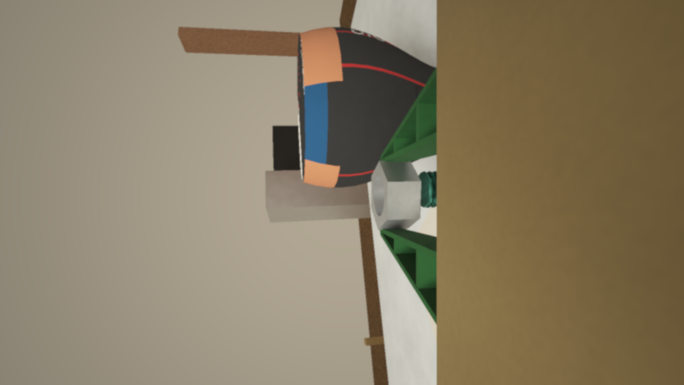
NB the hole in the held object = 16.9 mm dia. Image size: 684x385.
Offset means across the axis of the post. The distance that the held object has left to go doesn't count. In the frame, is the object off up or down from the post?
down
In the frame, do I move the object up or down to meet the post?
up
